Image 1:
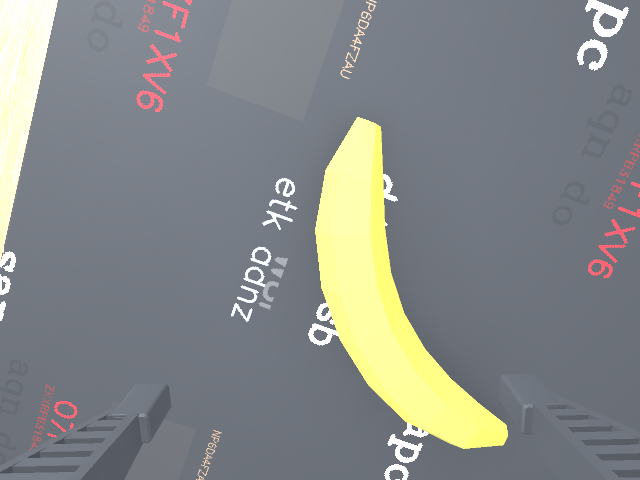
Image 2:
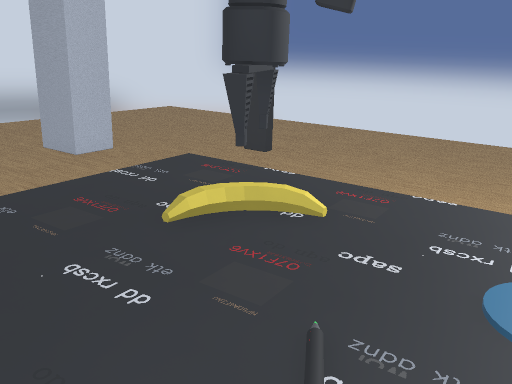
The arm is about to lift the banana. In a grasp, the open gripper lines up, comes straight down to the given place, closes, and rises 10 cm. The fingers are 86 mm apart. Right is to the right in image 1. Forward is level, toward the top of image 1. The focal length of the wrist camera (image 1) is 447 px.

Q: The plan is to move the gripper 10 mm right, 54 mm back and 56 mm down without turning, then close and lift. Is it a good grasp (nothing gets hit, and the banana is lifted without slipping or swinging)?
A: No

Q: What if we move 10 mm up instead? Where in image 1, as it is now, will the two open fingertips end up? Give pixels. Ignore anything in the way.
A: [157, 417] and [514, 408]

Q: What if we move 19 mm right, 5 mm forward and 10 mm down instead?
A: [249, 360] and [557, 352]

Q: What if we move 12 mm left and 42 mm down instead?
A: [178, 331] and [420, 324]

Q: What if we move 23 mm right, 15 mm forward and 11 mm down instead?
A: [260, 326] and [570, 317]

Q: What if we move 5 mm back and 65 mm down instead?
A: [226, 319] and [438, 313]

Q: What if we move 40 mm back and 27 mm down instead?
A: [206, 457] and [458, 452]

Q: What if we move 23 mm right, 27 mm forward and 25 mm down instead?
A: [267, 272] and [552, 263]

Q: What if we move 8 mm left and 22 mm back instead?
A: [146, 467] and [461, 460]
